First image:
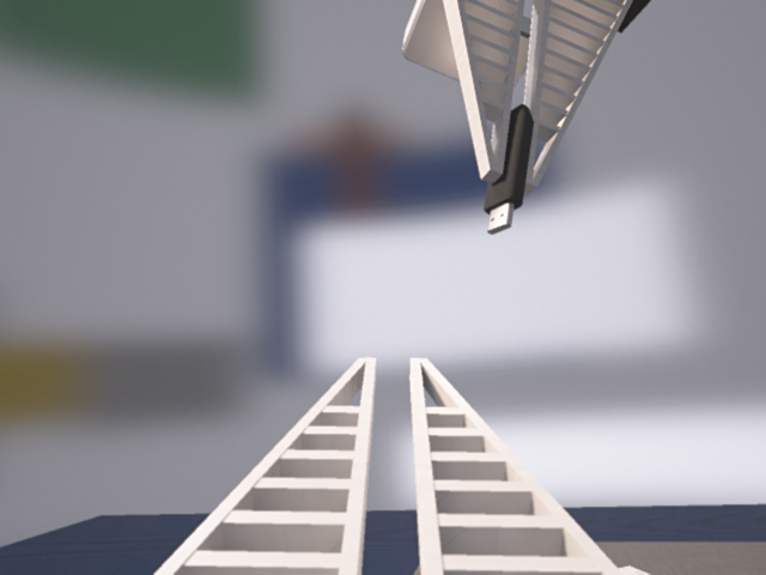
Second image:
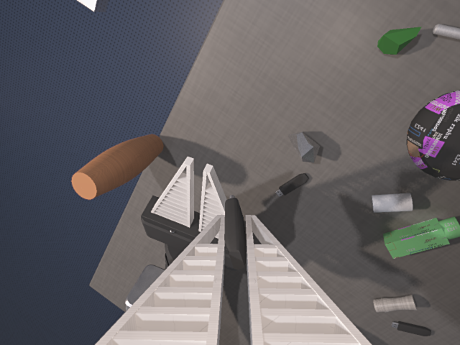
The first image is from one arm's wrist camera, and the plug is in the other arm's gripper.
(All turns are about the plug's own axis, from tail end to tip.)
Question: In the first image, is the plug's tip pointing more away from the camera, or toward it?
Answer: Toward
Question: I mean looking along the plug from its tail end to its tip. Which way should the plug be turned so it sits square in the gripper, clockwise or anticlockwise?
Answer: Clockwise
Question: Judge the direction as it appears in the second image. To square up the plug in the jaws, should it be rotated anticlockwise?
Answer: No
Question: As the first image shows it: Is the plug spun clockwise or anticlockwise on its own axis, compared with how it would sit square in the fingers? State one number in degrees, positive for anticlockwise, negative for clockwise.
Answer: -17
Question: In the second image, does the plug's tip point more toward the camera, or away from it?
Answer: Away
